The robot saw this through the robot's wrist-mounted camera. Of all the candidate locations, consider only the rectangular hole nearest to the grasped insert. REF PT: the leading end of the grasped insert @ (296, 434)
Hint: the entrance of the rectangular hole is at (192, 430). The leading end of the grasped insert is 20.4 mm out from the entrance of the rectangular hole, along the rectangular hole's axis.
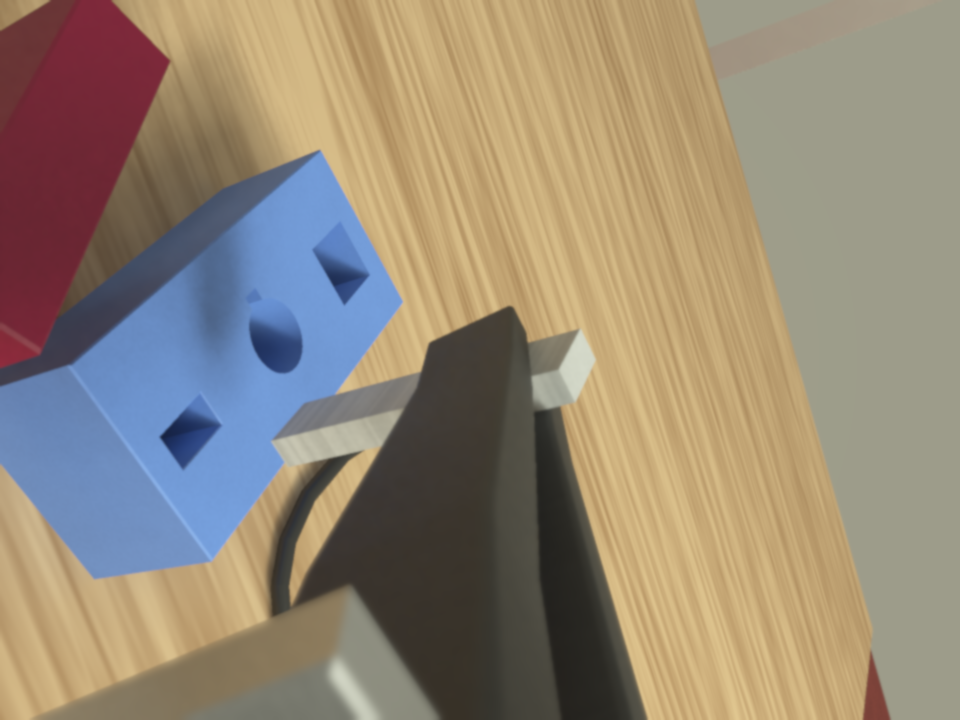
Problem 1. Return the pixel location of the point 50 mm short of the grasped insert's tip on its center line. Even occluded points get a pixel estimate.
(502, 383)
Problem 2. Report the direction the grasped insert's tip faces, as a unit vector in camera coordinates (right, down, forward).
[-0.83, 0.22, 0.52]
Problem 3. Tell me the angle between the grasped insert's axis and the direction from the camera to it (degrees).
47°
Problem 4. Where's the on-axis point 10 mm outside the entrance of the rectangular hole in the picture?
(227, 421)
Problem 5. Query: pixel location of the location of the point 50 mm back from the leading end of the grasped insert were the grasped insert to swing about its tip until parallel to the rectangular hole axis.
(509, 386)
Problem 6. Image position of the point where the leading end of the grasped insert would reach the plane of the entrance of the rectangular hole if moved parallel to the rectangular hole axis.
(223, 450)
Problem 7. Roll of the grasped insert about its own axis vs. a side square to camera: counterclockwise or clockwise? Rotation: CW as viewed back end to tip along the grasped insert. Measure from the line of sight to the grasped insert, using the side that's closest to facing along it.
counterclockwise
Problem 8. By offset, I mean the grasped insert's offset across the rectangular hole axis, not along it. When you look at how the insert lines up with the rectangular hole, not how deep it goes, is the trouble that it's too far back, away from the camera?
Yes
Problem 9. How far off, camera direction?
7 mm too far from the camera.
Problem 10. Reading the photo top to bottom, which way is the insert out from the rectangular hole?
Toward the bottom
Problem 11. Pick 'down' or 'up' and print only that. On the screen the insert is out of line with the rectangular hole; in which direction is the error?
down
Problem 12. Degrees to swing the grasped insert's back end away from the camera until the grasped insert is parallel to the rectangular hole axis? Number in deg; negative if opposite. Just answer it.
3
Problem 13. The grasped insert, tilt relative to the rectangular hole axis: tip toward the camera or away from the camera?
away
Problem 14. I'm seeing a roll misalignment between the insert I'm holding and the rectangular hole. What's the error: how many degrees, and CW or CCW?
2° CW
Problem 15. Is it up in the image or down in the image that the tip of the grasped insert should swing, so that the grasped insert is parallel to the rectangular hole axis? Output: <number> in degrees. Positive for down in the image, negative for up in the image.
-1
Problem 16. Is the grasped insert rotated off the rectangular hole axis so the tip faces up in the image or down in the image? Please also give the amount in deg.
down, 1°
